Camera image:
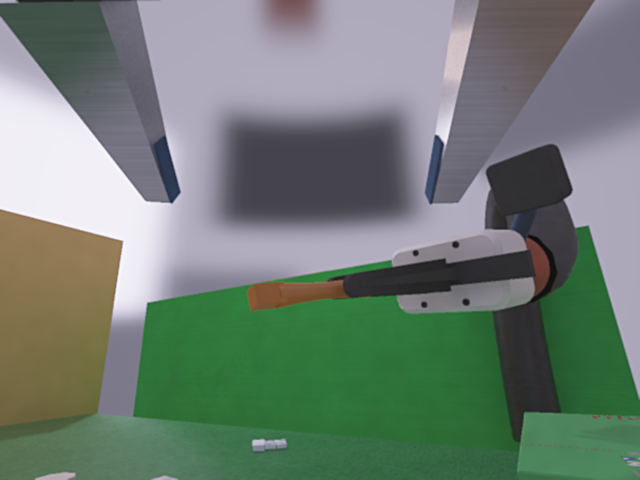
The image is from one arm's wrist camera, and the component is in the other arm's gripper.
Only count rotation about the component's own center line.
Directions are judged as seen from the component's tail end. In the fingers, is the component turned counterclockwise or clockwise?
Clockwise
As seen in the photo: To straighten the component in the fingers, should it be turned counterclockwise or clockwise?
Clockwise
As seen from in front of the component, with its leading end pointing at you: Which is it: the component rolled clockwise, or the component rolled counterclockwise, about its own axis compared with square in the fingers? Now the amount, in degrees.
Counterclockwise, 16°
